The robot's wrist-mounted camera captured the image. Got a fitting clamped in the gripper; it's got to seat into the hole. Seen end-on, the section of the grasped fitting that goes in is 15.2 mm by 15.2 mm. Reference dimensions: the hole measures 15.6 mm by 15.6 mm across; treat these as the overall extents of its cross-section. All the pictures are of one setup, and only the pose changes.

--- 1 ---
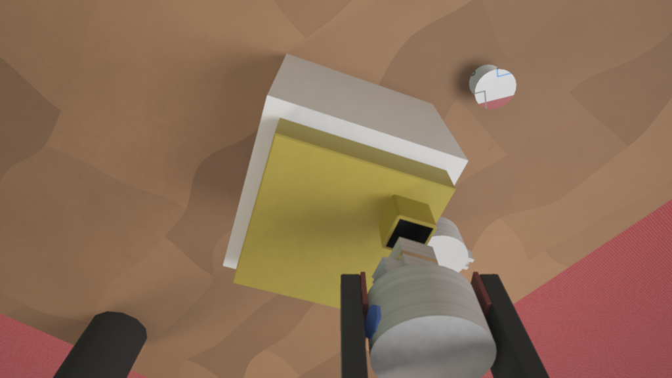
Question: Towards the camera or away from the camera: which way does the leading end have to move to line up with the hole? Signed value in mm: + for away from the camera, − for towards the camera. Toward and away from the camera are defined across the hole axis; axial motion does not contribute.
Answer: -3.1
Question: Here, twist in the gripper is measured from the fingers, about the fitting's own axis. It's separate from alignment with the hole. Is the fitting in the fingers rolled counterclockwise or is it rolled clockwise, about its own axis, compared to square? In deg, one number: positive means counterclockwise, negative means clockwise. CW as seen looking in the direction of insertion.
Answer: -20
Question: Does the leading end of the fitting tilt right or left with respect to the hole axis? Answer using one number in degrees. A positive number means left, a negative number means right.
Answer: 0
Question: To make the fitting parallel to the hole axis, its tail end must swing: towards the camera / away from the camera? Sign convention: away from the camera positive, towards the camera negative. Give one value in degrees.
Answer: 0
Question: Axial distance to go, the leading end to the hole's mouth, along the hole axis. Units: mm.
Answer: 6.9 mm

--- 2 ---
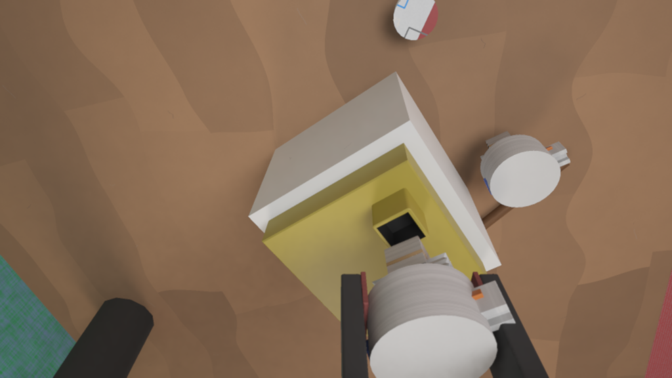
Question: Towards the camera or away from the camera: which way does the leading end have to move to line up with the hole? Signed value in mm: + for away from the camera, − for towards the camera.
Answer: -4.9
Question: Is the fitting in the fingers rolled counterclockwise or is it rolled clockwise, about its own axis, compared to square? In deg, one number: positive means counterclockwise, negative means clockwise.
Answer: 29
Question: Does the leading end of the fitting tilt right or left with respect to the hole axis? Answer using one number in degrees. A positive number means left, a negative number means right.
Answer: 3
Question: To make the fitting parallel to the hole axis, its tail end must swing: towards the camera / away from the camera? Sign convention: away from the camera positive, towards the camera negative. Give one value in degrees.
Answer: 0
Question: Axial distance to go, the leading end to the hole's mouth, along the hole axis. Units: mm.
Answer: 9.2 mm

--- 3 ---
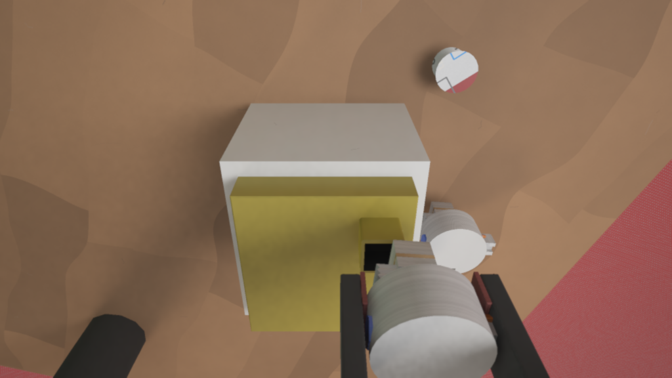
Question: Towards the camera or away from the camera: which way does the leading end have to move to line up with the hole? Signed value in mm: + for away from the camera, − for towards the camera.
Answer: 2.2
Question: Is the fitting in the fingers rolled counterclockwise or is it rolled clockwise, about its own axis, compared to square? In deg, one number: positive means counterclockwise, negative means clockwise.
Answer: -4
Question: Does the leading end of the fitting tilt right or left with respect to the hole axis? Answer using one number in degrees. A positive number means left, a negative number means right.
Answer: 0
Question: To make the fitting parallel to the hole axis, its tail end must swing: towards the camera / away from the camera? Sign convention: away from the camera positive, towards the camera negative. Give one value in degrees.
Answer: 0
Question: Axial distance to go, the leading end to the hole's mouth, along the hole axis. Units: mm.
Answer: 3.3 mm

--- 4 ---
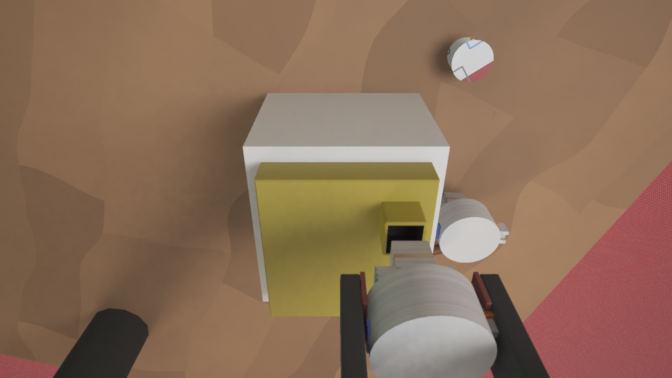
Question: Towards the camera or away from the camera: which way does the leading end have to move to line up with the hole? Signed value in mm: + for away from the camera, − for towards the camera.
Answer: 0.0
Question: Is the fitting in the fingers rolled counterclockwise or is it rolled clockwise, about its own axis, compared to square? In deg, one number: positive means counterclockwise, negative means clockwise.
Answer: 0
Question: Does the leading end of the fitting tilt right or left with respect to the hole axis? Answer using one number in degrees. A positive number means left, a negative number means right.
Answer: 0
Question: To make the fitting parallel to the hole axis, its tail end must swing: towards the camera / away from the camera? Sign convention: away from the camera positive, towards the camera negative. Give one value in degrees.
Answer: 0
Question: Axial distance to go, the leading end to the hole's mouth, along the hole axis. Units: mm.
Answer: 9.9 mm

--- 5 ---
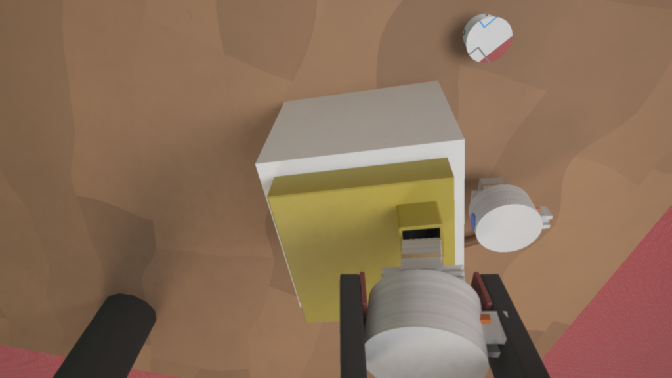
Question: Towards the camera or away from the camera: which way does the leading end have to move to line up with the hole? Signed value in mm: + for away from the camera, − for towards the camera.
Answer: 0.0
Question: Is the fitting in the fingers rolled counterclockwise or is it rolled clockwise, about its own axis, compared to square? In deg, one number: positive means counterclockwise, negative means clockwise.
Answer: 14
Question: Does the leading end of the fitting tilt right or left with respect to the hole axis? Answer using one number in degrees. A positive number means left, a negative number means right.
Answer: -7
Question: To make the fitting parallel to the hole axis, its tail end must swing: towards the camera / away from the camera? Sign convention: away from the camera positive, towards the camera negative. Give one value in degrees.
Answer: -2
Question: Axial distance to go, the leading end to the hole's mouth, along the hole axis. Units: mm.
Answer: 5.1 mm

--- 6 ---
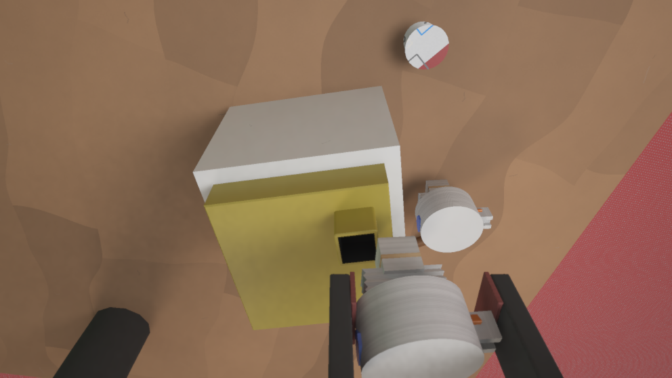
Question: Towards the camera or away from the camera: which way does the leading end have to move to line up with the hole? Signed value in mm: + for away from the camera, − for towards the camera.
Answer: 3.1
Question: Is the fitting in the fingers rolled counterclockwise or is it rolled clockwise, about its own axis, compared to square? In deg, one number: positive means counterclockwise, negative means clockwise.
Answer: 0
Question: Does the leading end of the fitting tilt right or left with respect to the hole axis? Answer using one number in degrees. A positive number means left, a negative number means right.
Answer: 3
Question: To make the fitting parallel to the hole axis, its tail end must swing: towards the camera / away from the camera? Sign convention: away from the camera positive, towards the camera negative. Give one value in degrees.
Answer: -9
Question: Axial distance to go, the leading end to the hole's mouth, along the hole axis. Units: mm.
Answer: 5.9 mm
